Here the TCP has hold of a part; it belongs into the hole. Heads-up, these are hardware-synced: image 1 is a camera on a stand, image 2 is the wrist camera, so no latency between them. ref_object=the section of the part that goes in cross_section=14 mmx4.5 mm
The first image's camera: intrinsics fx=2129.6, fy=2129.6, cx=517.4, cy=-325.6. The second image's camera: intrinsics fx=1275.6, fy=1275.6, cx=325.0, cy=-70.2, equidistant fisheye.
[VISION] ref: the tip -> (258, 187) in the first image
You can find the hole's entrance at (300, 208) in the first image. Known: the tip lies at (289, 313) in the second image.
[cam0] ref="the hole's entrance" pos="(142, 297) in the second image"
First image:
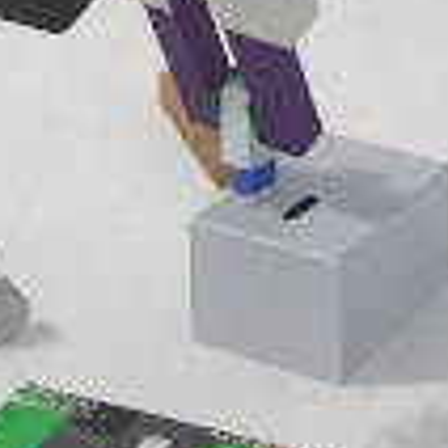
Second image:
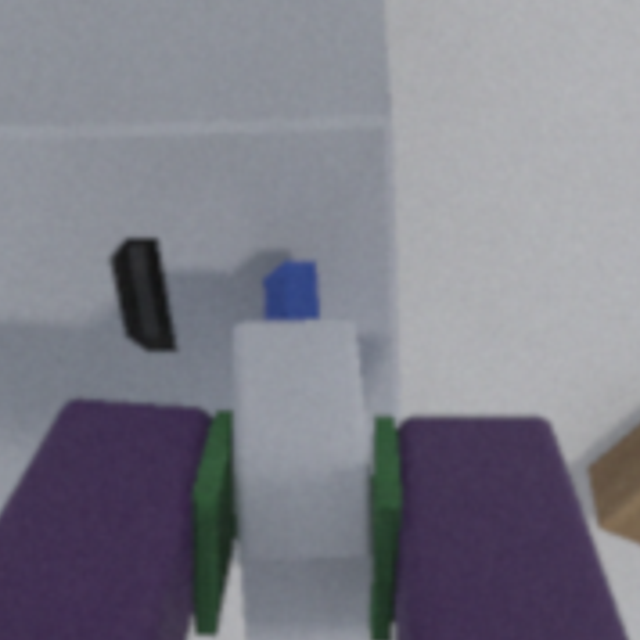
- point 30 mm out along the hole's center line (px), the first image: (299, 104)
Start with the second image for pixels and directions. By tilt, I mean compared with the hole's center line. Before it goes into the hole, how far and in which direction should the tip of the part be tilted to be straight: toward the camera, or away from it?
5° away from the camera
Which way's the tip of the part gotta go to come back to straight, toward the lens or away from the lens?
Away
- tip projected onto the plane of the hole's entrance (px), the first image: (258, 196)
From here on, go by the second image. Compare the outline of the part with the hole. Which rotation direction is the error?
Clockwise
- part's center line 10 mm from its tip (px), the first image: (257, 152)
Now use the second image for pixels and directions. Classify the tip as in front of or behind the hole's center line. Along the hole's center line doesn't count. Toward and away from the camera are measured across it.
in front
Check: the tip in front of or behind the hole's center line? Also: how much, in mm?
in front, 2.5 mm
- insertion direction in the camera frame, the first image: [-0.01, 0.97, 0.25]
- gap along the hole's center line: 2.6 mm
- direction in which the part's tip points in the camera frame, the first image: [0.00, 0.99, 0.14]
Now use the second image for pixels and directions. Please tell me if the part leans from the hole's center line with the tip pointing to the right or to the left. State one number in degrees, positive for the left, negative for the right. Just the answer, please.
4
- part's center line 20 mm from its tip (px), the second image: (299, 502)
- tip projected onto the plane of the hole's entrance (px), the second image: (290, 294)
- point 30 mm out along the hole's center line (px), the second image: (97, 565)
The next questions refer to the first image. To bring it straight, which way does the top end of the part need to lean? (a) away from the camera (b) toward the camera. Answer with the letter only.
b
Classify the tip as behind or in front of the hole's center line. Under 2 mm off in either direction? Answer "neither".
behind
